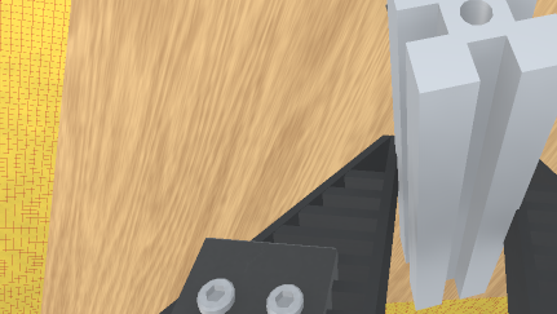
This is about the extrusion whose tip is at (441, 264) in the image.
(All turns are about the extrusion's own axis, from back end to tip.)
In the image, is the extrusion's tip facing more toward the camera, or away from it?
Away

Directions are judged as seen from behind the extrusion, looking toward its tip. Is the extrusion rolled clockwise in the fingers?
No

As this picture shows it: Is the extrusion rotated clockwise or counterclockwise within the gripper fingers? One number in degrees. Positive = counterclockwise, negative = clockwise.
+17

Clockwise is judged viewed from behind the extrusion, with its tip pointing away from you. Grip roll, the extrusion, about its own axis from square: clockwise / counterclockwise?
Counterclockwise
